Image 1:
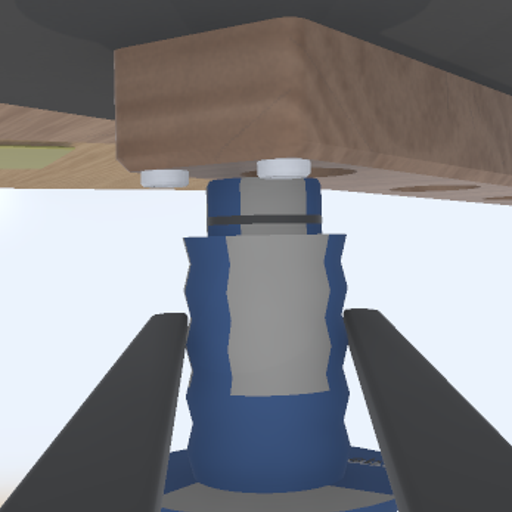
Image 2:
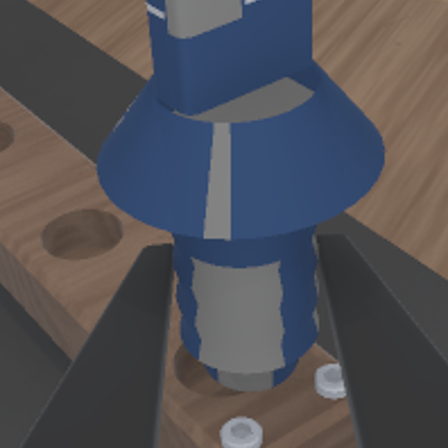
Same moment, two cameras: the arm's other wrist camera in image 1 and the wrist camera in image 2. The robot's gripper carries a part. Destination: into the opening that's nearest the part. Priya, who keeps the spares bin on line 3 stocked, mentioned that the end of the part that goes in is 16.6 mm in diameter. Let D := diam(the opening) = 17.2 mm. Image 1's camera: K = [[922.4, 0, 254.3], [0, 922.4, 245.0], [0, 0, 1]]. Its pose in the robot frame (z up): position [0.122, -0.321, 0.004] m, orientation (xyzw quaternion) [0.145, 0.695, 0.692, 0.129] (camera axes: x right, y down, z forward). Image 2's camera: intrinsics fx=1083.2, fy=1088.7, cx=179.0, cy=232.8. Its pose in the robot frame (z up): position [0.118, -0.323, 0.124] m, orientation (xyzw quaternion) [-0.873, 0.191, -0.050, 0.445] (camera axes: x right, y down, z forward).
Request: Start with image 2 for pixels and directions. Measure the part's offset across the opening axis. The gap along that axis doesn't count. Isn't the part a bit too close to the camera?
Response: Yes

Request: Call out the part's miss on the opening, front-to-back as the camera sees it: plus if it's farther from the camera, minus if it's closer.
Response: -1.1 mm

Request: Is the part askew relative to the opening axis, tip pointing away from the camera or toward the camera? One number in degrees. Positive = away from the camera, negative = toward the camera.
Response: 0

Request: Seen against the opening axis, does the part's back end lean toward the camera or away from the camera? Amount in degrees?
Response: 0°
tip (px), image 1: x=263, y=180
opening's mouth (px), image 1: x=298, y=173
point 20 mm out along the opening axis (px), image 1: x=301, y=310
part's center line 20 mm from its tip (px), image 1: x=266, y=319
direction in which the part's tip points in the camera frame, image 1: [-0.02, -1.00, 0.00]
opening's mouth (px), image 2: x=221, y=361
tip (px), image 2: x=251, y=359
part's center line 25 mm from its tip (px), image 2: x=244, y=243
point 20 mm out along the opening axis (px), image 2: x=214, y=272
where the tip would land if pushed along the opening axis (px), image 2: x=251, y=363
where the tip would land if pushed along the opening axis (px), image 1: x=263, y=173

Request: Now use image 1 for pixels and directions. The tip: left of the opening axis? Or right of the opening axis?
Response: left

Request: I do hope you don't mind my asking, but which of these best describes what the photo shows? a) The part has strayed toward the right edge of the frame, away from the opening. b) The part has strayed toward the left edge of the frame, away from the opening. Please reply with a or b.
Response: b
